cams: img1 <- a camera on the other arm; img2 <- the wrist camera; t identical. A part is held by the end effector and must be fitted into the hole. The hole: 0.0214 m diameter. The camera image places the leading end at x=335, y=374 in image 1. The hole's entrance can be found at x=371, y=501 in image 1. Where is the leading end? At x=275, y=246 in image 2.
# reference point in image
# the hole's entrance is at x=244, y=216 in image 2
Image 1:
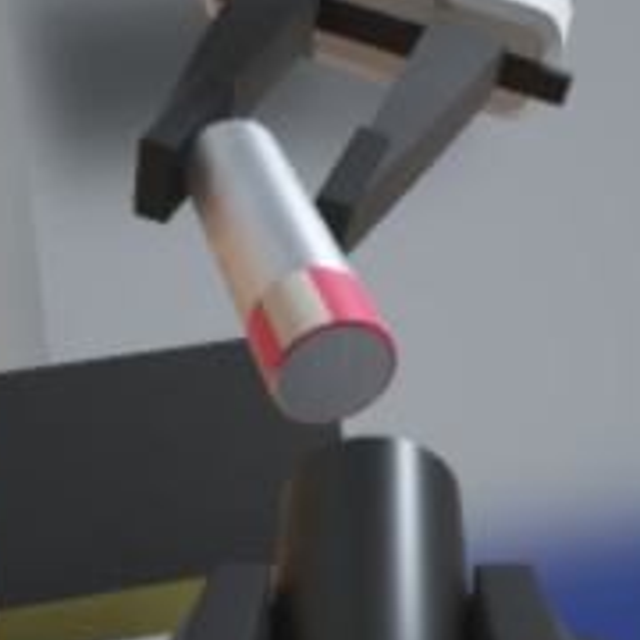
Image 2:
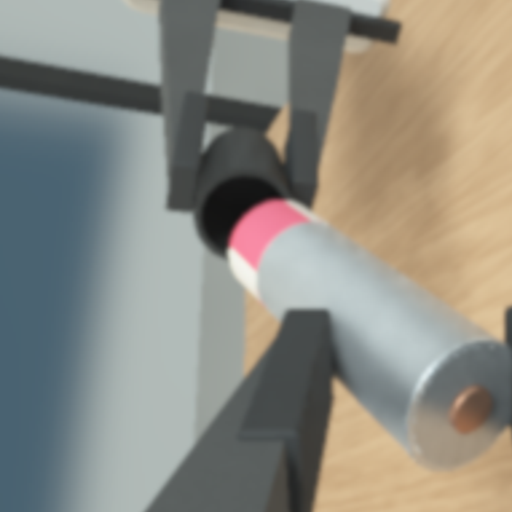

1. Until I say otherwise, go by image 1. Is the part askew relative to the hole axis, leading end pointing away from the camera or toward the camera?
away

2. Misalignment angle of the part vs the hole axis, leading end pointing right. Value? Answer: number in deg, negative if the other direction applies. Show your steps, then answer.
Leading end at x=335, y=374
50 mm back along its center line: x=256, y=214
If it were straight, that would be at x=343, y=217
The difference has a component of 86.0 px left
At about 5.13 px/mm, that's 86.0 / 5.13 = 16.8 mm
Its tail end leans asin(16.8 / 50) = 20° that way, so its leading end points right
So: 20

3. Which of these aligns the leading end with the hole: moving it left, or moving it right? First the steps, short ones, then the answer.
Leading end at x=335, y=374, hole at x=371, y=501
Gap along the axis ≈ 25.4 mm
Pushed straight in, it lands at x=330, y=489
Its miss has a component of 41.6 px left
Scale that way ≈ 7.21 px/mm
Offset = 41.6 / 7.21 = 5.8 mm
So: right

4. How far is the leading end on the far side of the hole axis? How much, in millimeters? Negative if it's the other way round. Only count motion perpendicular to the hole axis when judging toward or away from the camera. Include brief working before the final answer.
Image 1: leading end at x=335, y=374, hole at x=371, y=501
Image 2: leading end at x=275, y=246, hole at x=244, y=216
Let g be the gap along the axis, d the offset away from image 1's camera, and s the offset to the right in image 1
s ≈ -5.8 mm
In image 1 it looks 19.8 mm out along the axis: 0.72 g - 0.7 d - 0.02 s = 19.8
In image 2 it looks 7.0 mm out along the axis: 0.32 g + 0.93 d - 0.18 s = 7.0
Solving: g = 25.2 mm, d = -2.2 mm
So: -2.2

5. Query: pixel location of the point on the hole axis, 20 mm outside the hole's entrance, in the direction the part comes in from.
x=371, y=408

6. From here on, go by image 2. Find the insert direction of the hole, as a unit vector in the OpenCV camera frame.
[-0.23, -0.25, 0.94]

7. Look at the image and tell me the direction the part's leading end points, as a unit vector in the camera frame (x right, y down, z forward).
[-0.54, -0.24, 0.81]

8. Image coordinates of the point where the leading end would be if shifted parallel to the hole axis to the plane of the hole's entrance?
x=269, y=210

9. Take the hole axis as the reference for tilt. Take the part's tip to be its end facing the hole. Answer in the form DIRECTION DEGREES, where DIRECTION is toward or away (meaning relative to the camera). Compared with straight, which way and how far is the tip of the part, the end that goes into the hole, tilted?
toward 3

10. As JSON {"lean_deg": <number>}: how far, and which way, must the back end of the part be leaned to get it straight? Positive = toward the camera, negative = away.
{"lean_deg": 3}
